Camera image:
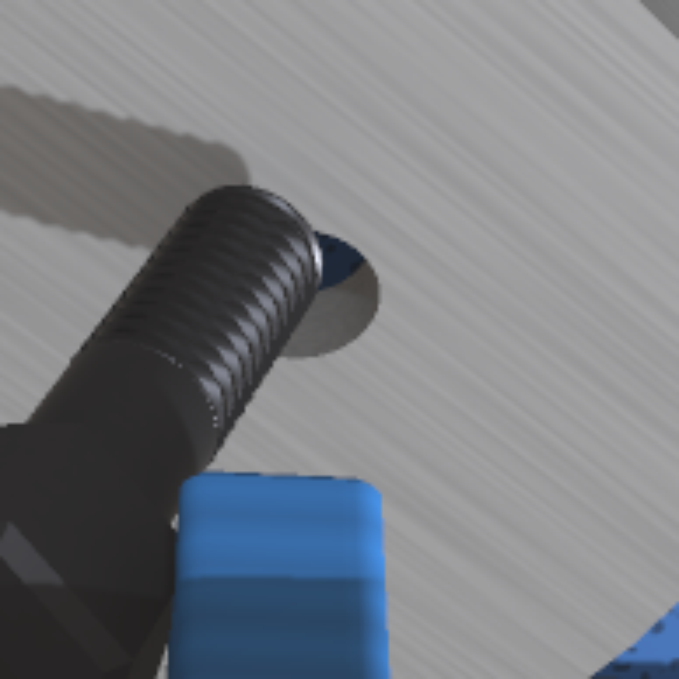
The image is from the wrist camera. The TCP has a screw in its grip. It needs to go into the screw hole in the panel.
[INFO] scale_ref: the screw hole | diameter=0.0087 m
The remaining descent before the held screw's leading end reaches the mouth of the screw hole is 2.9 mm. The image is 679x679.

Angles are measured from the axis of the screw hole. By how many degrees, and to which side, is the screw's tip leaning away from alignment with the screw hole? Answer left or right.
20 degrees, right
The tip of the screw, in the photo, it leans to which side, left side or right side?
right
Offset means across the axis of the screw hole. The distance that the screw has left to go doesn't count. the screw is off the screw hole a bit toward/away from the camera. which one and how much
toward, 5 mm
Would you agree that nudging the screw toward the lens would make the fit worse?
Yes
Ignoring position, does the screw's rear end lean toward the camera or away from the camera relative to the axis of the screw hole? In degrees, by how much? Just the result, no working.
toward, 9°
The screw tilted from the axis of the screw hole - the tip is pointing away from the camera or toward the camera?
away
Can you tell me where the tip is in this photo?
(252, 250)
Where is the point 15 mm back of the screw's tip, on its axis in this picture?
(142, 408)
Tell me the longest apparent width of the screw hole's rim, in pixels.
165 px
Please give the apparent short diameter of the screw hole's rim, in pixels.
127 px
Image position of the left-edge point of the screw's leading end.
(181, 239)
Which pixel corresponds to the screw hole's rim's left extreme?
(214, 297)
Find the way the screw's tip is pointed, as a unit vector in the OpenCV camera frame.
[0.38, -0.36, 0.85]
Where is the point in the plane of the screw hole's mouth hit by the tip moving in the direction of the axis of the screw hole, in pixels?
(251, 215)
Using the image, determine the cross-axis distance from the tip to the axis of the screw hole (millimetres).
6 mm
